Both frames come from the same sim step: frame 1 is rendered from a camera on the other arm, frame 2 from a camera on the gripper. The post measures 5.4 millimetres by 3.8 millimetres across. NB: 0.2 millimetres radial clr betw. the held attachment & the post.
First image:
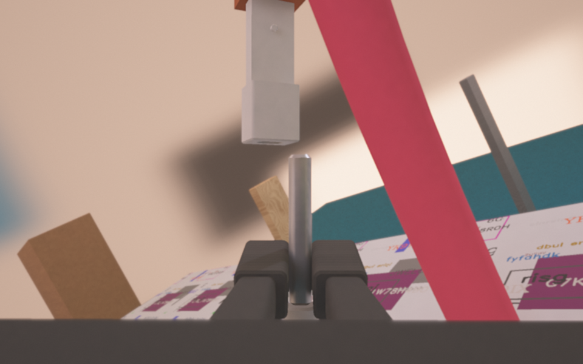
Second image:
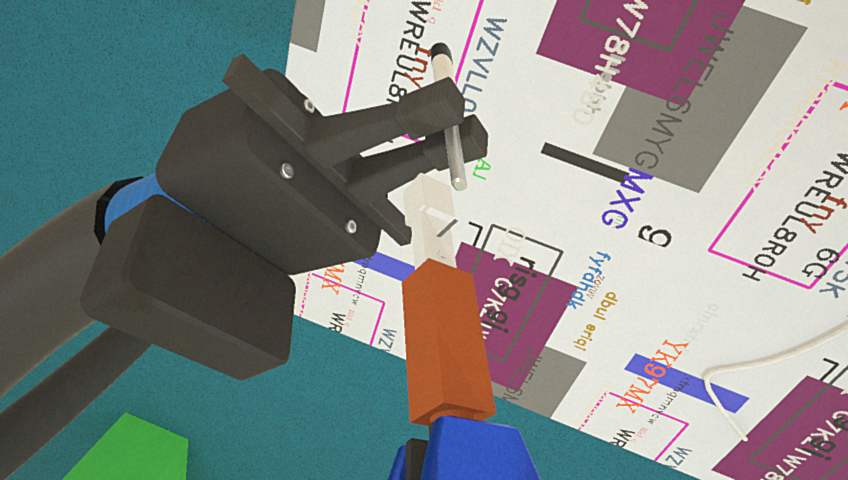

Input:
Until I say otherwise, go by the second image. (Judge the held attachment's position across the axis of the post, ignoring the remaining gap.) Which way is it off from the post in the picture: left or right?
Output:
Left
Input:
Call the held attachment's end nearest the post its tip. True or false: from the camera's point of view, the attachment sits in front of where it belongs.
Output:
True
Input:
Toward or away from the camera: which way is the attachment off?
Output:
Toward the camera
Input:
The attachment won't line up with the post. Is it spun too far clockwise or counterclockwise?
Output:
It's spun 23° too far counterclockwise.
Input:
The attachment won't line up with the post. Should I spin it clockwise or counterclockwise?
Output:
Spin it 23° clockwise.
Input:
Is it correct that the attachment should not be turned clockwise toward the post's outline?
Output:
No
